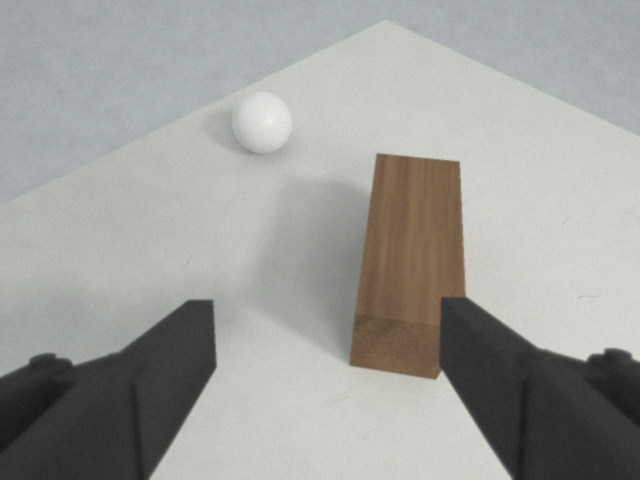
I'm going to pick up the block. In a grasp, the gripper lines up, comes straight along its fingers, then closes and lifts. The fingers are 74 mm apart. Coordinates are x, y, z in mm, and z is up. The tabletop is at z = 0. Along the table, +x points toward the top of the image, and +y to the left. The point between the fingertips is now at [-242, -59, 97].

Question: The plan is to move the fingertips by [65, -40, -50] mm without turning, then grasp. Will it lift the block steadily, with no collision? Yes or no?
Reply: Yes

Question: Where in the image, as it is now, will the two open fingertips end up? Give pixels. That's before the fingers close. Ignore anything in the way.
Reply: [331, 256] and [473, 254]

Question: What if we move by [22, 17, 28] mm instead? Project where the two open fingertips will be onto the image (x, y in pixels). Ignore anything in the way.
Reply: [150, 230] and [390, 226]

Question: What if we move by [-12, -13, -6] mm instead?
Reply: [254, 377] and [483, 375]

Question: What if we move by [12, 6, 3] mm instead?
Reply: [202, 298] and [419, 296]

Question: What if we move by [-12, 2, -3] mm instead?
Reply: [206, 372] and [439, 370]
